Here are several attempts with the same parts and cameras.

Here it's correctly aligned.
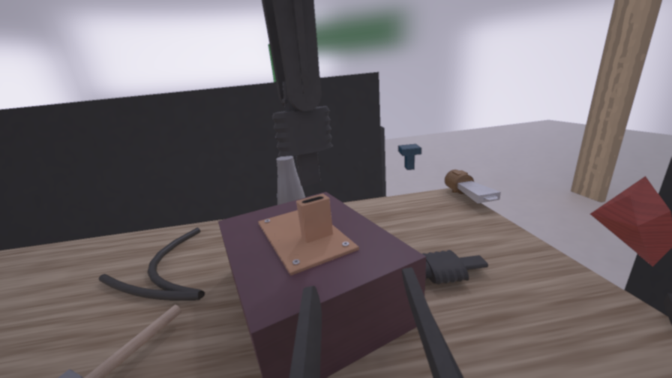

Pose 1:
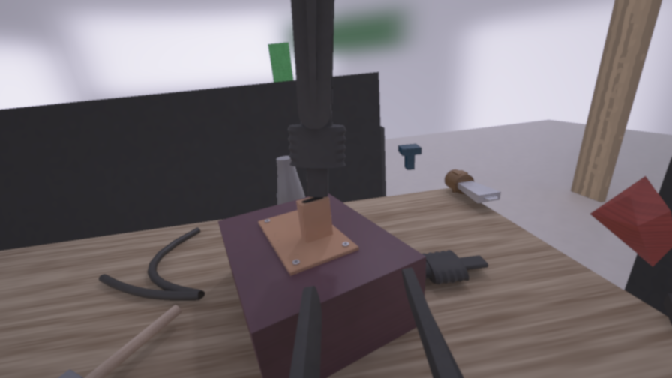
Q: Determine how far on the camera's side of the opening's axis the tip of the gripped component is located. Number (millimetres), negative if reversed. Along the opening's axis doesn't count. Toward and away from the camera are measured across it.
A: -2.3
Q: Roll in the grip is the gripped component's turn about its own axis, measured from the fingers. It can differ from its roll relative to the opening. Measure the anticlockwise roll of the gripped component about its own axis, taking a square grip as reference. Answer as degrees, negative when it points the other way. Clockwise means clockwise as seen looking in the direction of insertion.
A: 0.0
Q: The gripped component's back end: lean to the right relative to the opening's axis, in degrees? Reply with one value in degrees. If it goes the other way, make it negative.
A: +5.3
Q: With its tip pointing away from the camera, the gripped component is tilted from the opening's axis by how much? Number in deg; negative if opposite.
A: +1.2
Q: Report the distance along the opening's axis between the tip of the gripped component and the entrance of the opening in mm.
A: 1.0 mm

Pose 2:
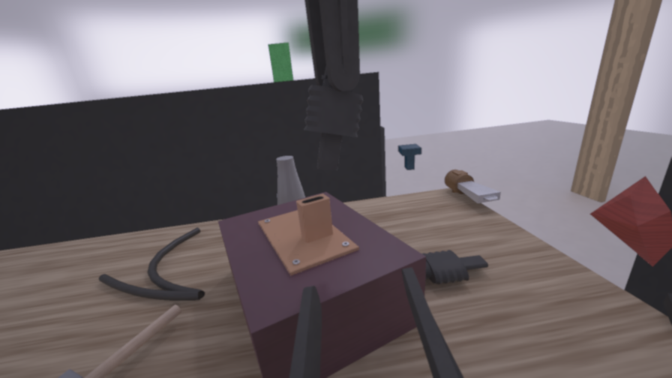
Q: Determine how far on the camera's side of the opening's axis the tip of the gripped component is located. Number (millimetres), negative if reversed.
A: +5.3
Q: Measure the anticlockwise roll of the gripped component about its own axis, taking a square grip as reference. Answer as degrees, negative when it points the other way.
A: -0.3
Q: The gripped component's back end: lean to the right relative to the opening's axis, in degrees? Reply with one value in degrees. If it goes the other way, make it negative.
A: +13.7
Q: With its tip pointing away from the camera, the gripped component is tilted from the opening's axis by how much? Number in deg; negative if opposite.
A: -8.2
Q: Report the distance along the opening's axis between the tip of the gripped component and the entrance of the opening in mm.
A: 19.0 mm

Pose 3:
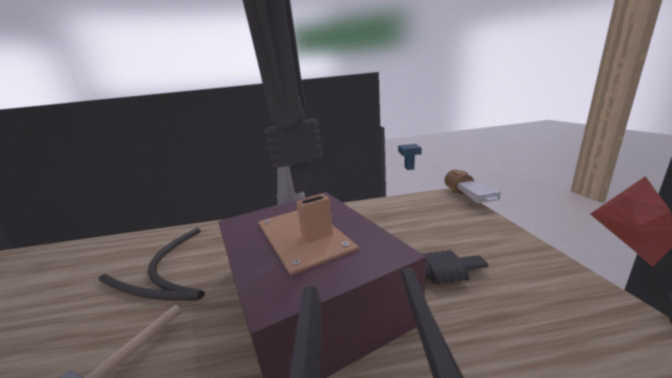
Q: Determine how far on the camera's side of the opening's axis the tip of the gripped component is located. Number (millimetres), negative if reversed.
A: -11.7
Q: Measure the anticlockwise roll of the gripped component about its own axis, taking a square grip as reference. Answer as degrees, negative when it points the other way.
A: +30.3
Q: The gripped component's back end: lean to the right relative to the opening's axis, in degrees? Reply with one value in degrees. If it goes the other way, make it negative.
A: -2.6
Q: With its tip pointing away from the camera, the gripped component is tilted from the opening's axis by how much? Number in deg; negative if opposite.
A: +0.5
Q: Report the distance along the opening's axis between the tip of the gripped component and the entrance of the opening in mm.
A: 2.3 mm

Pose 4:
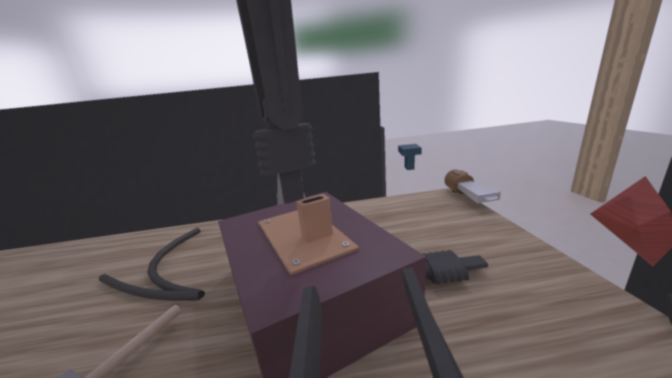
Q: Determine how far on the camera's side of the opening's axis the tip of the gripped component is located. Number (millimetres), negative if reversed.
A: +3.8
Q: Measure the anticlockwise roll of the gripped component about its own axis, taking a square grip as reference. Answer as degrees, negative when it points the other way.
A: 0.0
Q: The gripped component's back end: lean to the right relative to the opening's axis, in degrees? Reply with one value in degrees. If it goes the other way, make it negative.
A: 0.0
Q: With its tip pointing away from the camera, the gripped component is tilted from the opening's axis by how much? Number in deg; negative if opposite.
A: 0.0
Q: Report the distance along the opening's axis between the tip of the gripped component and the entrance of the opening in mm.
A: 2.7 mm
